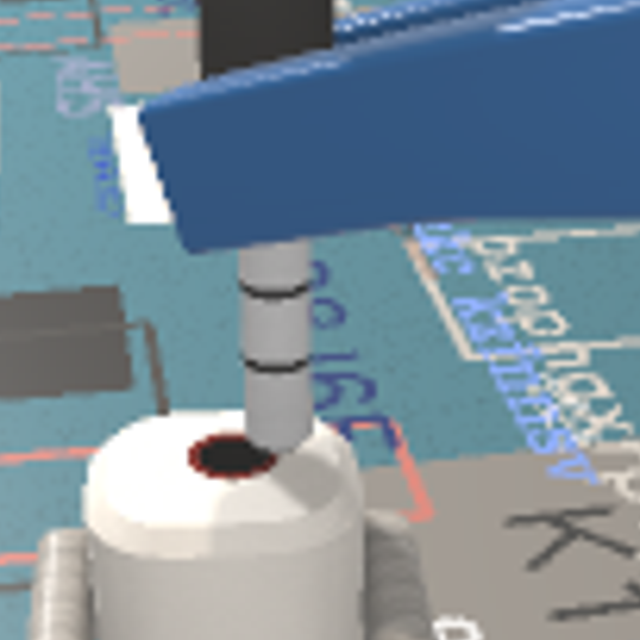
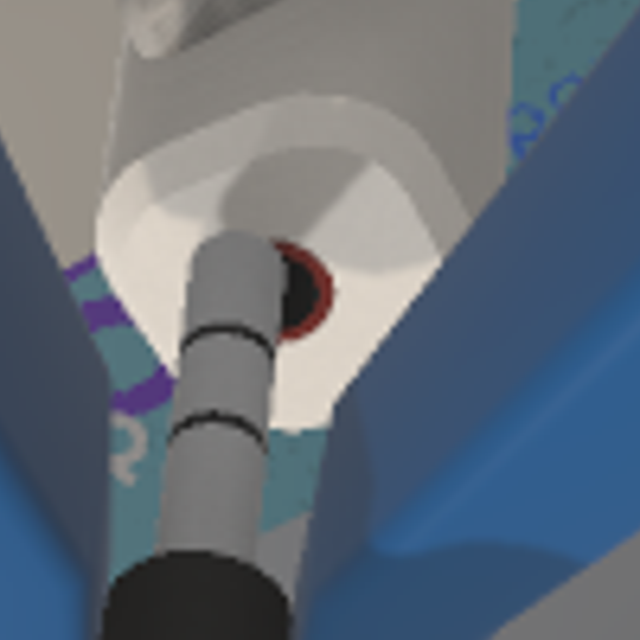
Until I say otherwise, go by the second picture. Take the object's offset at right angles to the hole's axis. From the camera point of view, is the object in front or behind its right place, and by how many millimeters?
In front, 3.8 mm

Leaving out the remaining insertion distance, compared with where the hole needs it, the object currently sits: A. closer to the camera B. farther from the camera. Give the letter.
A

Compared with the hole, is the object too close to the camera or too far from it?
Too close

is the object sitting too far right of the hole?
no
